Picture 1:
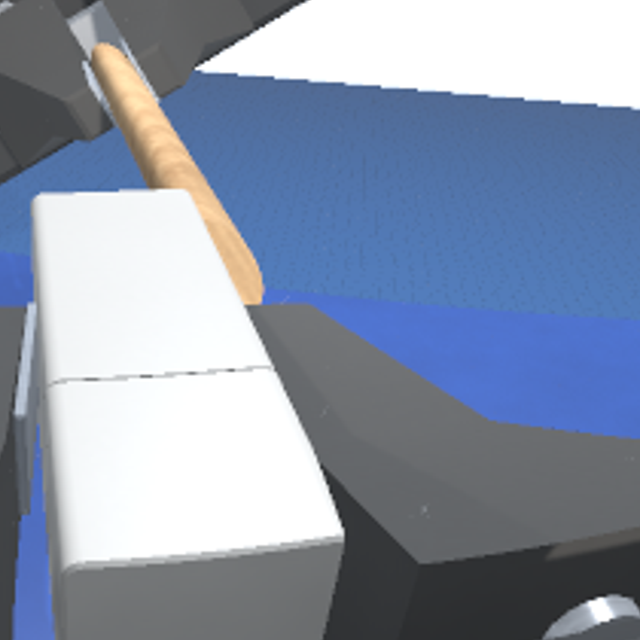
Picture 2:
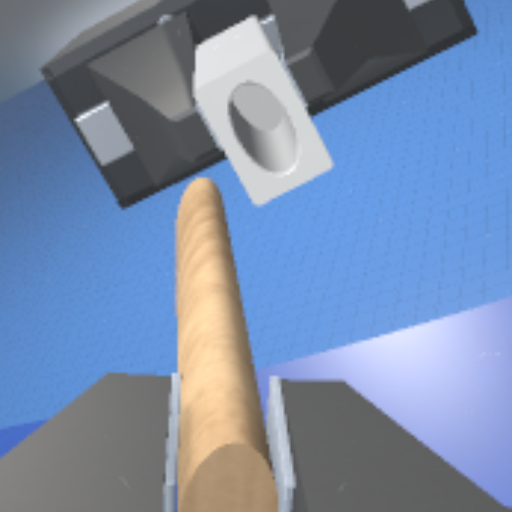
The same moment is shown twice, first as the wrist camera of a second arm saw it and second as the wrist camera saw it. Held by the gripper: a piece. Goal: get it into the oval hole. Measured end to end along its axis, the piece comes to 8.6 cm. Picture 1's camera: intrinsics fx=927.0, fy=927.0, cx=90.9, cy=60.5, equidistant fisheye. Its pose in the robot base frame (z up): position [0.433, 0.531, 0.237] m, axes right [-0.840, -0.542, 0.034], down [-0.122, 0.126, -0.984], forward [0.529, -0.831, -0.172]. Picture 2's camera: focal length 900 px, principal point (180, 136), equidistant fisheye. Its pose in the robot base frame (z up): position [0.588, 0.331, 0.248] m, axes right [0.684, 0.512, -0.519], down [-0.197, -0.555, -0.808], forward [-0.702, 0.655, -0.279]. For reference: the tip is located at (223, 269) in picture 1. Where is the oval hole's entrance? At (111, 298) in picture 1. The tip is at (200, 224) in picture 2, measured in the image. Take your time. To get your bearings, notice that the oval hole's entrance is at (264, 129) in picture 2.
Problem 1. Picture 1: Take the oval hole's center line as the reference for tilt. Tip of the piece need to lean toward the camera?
Yes
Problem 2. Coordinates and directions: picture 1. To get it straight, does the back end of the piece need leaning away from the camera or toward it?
Away from the camera
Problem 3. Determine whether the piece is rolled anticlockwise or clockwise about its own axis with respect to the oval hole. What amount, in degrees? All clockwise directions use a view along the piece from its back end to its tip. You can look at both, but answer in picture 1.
32° clockwise
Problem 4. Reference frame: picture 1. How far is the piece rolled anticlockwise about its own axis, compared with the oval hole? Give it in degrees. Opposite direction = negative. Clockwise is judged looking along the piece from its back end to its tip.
-32
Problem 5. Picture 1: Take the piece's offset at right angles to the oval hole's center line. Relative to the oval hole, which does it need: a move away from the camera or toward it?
toward
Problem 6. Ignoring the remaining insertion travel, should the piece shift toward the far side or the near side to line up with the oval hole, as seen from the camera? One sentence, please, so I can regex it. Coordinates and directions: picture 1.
It should shift toward the near side.
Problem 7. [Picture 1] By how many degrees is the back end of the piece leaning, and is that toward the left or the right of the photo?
2°, toward the left.
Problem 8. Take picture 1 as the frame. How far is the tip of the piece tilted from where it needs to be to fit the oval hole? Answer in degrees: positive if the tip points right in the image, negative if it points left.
+2°
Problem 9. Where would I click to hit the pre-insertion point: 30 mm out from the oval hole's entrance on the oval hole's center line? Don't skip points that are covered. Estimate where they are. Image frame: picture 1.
(88, 193)
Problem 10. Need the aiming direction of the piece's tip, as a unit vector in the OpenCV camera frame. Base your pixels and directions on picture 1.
[0.14, 0.28, -0.95]
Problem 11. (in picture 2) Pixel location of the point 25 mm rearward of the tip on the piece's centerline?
(205, 275)
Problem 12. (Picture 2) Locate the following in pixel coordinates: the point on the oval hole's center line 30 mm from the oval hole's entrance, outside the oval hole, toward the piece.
(277, 177)
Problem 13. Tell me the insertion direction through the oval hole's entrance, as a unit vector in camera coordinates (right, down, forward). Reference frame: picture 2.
[0.02, -0.25, 0.97]
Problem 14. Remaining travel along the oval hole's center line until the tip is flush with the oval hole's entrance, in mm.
16.0 mm
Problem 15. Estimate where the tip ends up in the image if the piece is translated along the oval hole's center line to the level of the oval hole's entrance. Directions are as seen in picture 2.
(200, 195)
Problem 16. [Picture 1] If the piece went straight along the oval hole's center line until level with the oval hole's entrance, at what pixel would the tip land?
(253, 332)
